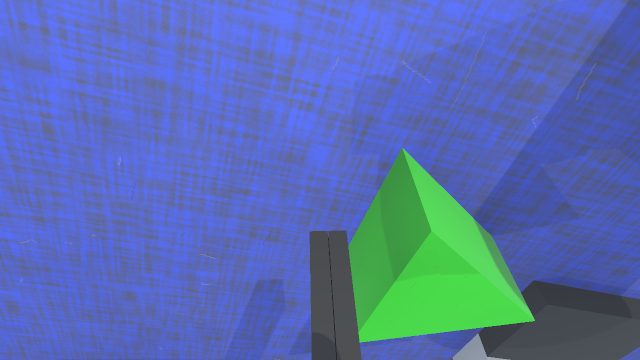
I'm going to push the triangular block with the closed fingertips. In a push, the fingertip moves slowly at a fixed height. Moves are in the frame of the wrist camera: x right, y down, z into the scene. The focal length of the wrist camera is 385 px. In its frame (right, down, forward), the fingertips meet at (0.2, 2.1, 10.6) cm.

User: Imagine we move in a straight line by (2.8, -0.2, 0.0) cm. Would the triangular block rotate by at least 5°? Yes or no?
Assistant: Yes

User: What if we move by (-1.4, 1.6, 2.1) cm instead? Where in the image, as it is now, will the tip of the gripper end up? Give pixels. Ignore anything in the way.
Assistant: (283, 292)

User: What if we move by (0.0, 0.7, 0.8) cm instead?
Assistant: (327, 273)

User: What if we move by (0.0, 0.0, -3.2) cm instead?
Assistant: (330, 287)

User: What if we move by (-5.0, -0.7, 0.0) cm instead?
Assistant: (145, 231)
